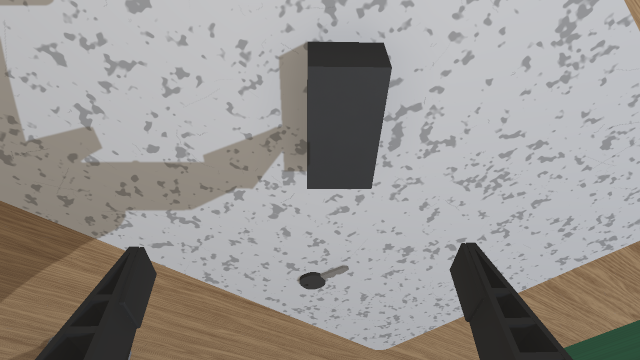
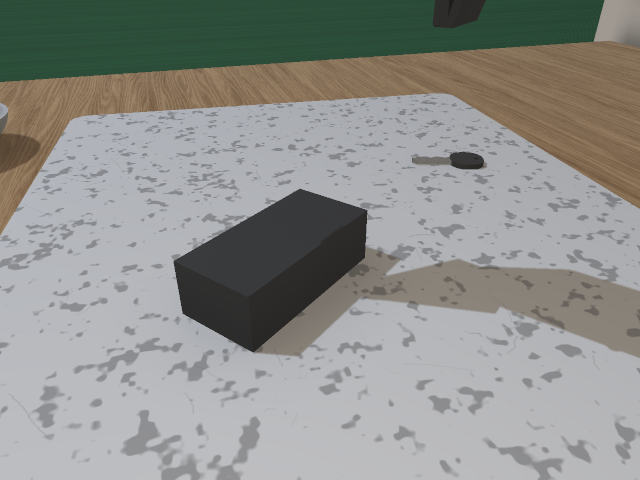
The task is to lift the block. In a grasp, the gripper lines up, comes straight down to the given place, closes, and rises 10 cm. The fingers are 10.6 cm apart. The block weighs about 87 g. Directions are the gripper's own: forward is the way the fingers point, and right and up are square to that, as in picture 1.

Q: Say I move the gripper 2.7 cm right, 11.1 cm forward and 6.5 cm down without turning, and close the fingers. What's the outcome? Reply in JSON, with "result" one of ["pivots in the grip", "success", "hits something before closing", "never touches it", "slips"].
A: {"result": "success"}

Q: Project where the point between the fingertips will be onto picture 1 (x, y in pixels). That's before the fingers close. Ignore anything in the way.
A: [345, 174]

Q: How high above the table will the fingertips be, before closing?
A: 1.2 cm

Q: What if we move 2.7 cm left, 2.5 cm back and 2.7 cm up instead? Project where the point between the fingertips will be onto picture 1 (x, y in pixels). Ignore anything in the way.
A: [197, 280]

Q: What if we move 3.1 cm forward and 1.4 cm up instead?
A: [305, 170]
